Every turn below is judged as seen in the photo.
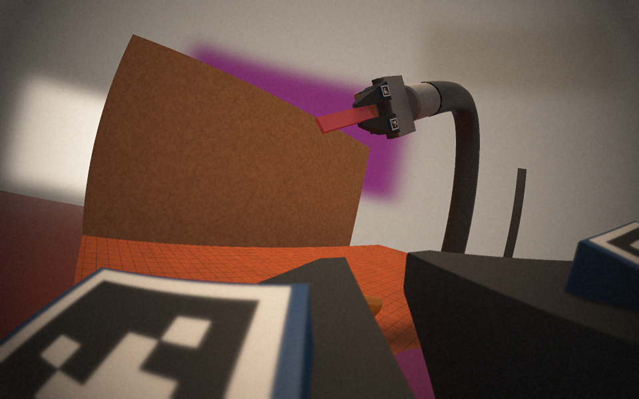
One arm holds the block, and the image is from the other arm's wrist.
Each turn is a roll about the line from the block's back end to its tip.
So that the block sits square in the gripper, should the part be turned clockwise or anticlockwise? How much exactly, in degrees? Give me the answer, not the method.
Clockwise, 19°
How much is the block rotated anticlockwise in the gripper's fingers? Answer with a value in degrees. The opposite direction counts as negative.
19
